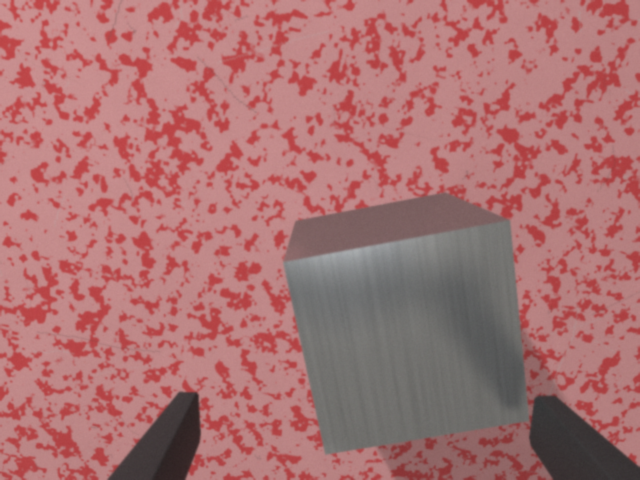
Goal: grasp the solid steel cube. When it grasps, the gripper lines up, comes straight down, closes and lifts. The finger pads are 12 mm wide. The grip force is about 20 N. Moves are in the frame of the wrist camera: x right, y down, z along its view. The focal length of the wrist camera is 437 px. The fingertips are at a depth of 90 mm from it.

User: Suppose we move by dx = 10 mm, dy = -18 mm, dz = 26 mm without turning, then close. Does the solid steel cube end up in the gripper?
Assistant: Yes

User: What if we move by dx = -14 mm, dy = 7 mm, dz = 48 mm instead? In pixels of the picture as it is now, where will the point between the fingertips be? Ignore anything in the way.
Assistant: [306, 376]

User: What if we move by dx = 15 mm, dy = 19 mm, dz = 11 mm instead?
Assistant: [424, 478]
